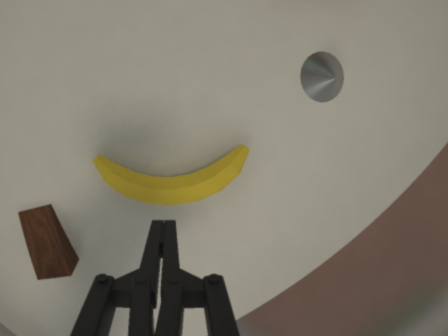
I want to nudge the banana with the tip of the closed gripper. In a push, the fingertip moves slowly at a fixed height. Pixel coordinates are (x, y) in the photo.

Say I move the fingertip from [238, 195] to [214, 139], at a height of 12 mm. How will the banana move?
It slides, and turns counterclockwise by about 35° (seen from above).
